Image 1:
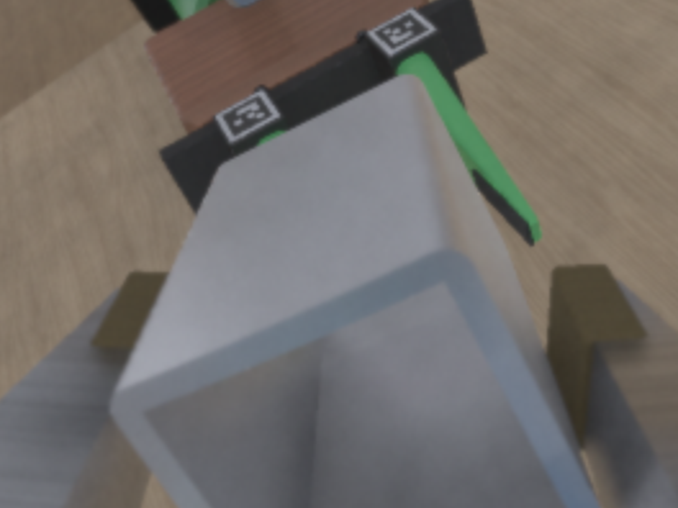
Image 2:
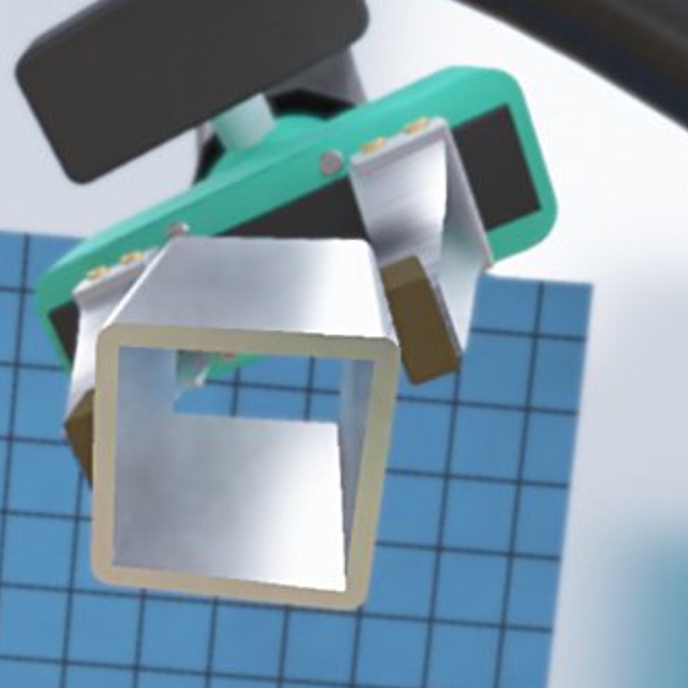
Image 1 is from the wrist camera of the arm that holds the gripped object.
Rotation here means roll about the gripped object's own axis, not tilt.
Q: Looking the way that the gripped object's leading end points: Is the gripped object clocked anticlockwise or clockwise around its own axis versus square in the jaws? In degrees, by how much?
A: Anticlockwise, 26.2°
